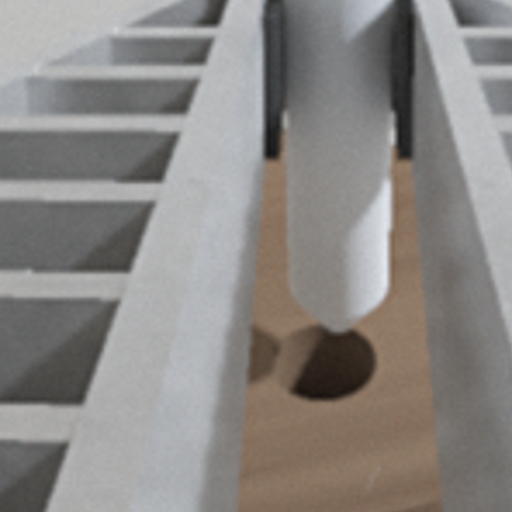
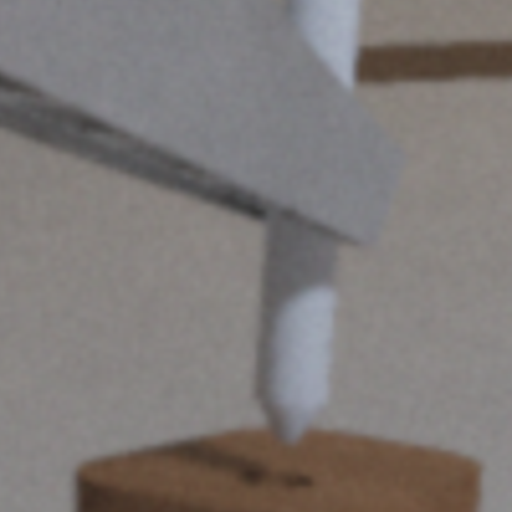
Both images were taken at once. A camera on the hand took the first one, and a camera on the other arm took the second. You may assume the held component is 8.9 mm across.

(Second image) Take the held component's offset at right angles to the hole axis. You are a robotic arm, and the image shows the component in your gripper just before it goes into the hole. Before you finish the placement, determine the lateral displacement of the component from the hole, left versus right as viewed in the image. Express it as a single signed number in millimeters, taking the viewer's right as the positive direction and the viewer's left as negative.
+1 mm
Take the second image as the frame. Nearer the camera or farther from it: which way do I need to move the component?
Farther from it.
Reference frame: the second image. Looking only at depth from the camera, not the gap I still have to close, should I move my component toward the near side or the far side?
Toward the far side.
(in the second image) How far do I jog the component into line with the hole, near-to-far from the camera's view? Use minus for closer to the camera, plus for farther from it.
+1 mm
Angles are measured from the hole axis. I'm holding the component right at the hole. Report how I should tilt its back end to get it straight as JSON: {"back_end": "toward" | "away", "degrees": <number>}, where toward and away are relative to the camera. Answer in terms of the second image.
{"back_end": "away", "degrees": 2}
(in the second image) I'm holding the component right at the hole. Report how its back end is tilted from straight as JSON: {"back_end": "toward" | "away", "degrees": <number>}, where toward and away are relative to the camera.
{"back_end": "toward", "degrees": 2}
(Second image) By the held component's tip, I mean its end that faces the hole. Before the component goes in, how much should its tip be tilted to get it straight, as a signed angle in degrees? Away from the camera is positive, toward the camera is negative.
-2°
